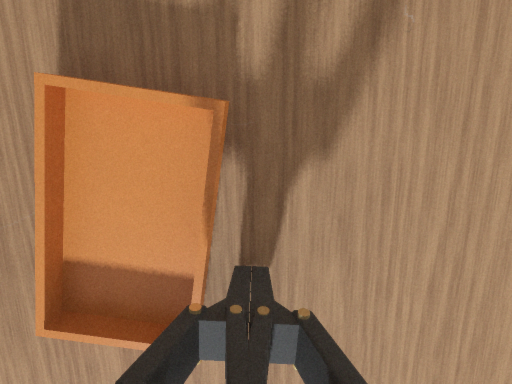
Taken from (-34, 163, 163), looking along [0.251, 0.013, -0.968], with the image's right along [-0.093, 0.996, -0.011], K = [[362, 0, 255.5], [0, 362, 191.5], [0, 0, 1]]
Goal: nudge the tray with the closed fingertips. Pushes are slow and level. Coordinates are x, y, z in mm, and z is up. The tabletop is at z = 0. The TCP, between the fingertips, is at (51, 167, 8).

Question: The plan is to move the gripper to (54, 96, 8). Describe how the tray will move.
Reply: It slides, and turns clockwise by about 35° (seen from above).

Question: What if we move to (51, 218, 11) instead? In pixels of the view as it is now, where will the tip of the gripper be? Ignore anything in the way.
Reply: (360, 296)

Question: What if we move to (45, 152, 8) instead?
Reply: (220, 269)
